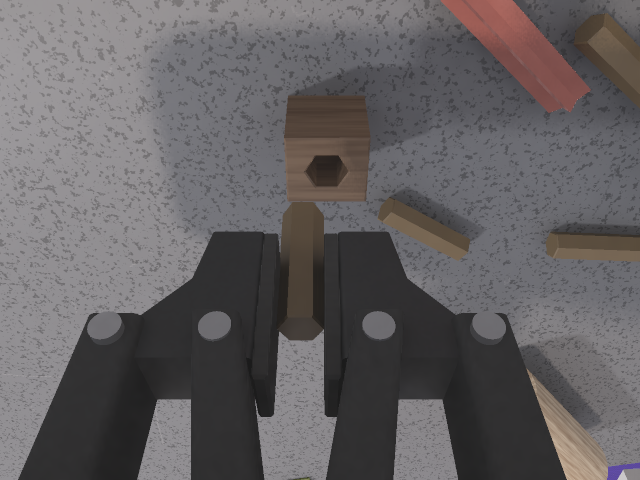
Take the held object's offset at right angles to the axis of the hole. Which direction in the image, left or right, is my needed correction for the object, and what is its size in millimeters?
Right, 4.8 mm
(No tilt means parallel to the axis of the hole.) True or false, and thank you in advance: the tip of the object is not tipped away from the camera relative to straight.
True
